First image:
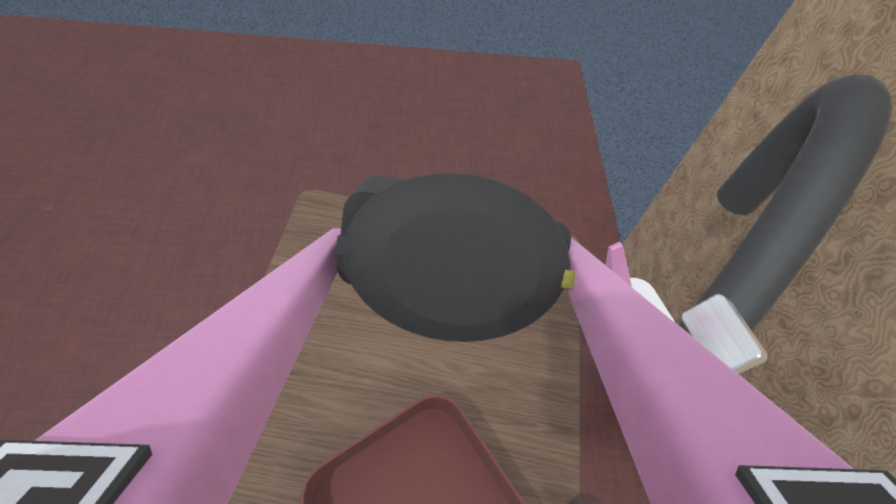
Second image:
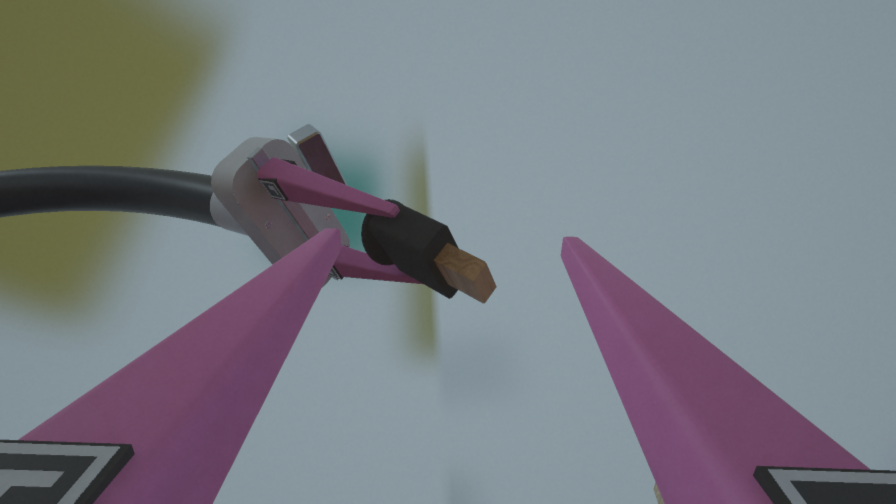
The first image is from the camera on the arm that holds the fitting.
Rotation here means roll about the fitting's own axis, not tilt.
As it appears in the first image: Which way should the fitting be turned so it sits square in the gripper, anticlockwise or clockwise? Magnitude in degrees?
8° anticlockwise

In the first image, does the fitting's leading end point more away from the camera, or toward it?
Away

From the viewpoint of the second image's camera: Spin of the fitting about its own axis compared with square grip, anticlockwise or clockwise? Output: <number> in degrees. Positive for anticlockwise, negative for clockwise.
8

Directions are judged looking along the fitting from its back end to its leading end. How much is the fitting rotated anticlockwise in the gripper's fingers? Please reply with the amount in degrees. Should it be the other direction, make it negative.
-8
